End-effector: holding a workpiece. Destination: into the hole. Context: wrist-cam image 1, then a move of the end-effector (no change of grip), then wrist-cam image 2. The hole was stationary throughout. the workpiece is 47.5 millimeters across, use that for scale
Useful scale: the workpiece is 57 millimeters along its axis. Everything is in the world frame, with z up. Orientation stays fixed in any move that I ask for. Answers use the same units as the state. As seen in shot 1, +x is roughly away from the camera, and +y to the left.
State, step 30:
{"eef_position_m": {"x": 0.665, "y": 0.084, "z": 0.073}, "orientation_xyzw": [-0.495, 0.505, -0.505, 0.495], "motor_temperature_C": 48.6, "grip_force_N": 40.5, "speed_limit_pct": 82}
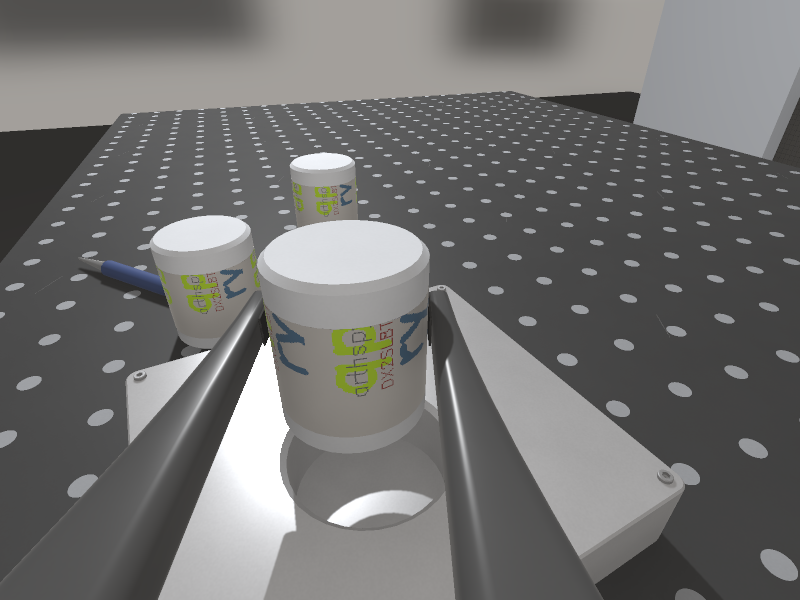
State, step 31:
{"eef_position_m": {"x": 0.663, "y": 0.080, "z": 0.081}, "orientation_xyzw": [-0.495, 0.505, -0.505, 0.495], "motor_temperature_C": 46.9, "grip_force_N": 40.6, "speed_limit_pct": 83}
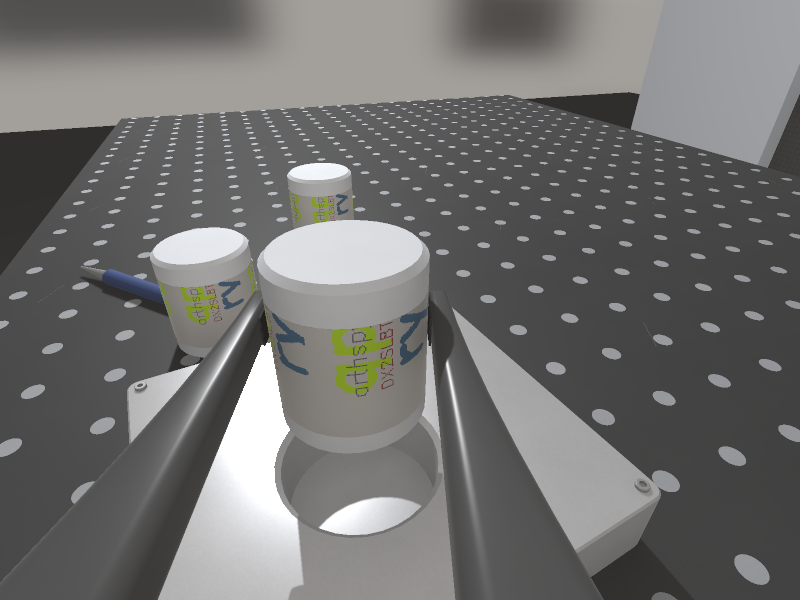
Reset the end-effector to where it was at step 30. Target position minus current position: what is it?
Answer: {"x": 0.002, "y": 0.004, "z": -0.008}
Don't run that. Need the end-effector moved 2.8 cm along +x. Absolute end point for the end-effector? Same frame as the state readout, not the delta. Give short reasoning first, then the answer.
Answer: Now at {"x": 0.663, "y": 0.080, "z": 0.081}
Move by {"x": 0.028, "y": 0.000, "z": 0.000}
x: 0.663 + 0.028 = 0.691
y: 0.080 + 0.000 = 0.080
z: 0.081 + 0.000 = 0.081
Answer: {"x": 0.691, "y": 0.080, "z": 0.081}
